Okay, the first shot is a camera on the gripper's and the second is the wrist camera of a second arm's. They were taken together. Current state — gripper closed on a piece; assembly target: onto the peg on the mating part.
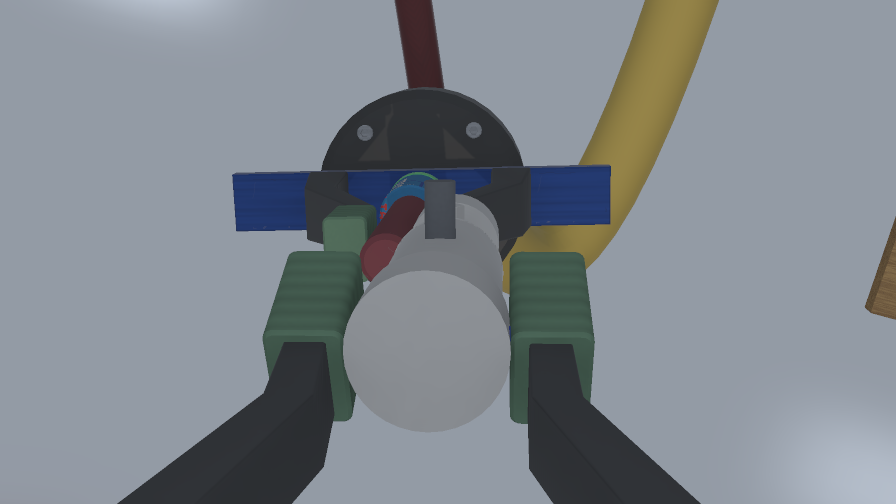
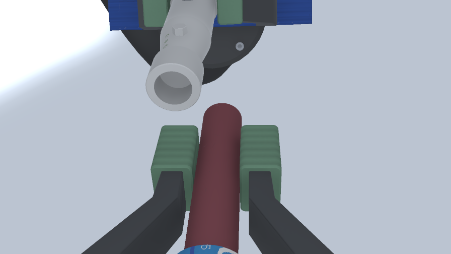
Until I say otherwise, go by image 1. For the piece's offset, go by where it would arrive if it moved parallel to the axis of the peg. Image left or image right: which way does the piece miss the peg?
Image right

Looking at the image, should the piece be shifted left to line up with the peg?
Yes

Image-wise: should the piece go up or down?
Down

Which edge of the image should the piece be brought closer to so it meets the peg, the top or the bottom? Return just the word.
bottom

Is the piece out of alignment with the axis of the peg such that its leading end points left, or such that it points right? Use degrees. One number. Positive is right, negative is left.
0

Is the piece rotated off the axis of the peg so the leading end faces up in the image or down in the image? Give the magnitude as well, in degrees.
Down, 1°

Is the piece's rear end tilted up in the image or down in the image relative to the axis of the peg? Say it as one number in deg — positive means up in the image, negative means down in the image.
1

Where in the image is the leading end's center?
[456, 236]

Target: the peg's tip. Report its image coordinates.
[385, 261]

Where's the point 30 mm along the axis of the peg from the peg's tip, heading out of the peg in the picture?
[367, 295]

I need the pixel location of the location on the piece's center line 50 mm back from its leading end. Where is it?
[442, 291]

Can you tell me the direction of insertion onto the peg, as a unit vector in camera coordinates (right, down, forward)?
[0.05, -0.20, 0.98]

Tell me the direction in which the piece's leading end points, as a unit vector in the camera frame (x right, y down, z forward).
[0.05, -0.19, 0.98]

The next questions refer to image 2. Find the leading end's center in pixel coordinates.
[173, 88]

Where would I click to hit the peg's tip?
[222, 117]

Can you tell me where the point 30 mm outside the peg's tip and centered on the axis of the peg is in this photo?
[226, 71]

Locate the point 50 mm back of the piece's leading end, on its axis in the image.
[189, 24]

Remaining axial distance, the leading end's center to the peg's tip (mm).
6.8 mm

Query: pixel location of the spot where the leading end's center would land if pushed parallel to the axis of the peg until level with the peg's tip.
[170, 99]

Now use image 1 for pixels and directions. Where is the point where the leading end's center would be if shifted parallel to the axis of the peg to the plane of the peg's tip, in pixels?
[457, 230]
